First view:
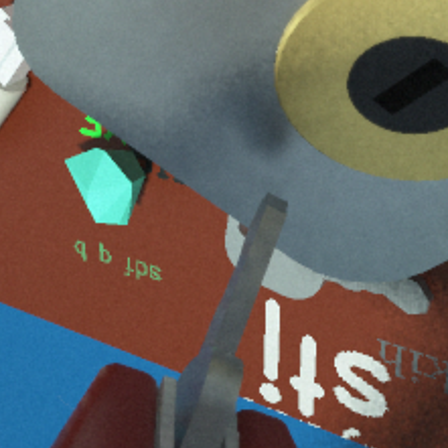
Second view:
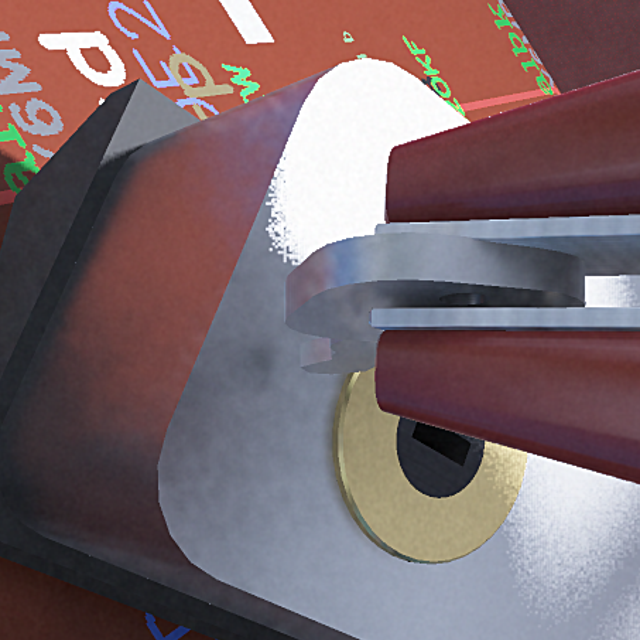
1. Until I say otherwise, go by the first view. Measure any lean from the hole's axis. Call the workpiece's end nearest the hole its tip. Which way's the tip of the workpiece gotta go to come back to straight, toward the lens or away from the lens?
Away
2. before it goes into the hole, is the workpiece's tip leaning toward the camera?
yes
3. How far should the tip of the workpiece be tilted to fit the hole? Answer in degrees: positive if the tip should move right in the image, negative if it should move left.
-12°
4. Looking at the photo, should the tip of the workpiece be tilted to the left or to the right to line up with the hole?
To the left.
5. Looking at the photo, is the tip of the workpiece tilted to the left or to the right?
To the right.
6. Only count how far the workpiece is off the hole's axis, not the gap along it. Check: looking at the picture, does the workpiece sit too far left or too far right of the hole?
Too far left
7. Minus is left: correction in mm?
14.7 mm
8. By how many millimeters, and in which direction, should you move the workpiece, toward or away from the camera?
17.1 mm toward the camera
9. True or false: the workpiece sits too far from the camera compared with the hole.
True
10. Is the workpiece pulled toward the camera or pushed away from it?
pushed
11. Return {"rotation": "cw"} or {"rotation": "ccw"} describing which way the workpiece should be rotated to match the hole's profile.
{"rotation": "cw"}
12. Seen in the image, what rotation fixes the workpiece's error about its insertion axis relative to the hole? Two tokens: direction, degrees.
clockwise 21
